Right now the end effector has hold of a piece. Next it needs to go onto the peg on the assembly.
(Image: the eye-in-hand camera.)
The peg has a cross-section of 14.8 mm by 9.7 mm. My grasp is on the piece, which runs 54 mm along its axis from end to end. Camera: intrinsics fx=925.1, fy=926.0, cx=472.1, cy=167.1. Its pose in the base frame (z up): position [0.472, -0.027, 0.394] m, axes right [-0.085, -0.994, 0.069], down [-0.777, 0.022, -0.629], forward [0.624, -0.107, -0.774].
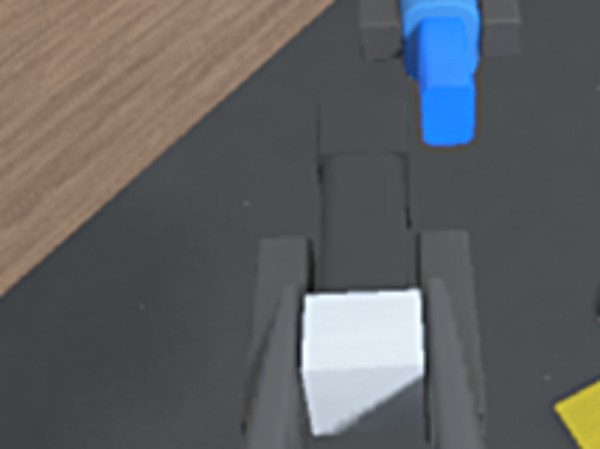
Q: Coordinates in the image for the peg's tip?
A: (448, 115)

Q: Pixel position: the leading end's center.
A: (364, 139)

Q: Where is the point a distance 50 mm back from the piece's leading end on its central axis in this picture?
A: (366, 379)

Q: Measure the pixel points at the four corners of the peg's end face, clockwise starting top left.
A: (422, 86), (474, 84), (472, 143), (423, 145)

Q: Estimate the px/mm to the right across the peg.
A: 5.2

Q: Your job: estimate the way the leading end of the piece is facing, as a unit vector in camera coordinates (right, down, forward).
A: [-0.08, -0.72, 0.68]

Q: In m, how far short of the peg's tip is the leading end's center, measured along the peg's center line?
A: 0.0069 m

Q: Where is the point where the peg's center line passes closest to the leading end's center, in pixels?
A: (451, 140)

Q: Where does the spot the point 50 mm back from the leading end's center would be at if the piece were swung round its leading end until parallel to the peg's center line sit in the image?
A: (368, 372)

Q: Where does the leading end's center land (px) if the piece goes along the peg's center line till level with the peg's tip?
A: (364, 114)

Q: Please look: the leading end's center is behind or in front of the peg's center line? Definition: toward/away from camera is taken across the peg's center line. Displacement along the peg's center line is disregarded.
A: In front

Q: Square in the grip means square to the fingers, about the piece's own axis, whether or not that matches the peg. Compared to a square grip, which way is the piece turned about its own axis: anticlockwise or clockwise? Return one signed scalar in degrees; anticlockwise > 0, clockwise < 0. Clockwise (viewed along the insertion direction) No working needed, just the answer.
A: 0

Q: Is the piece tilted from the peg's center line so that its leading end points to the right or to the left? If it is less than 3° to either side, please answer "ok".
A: ok

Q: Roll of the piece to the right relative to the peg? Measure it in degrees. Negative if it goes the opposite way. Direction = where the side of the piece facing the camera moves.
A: 0

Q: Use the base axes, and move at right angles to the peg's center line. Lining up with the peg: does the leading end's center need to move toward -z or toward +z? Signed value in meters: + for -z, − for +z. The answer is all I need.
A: 0.0007

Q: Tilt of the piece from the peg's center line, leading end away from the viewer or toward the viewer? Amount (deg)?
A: Toward, 2°

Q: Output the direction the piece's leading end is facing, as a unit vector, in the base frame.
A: [1.00, -0.01, -0.08]

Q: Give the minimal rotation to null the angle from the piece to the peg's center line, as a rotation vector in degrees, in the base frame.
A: [0, 2, 0]

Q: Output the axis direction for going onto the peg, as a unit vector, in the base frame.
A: [0.99, 0.00, -0.12]
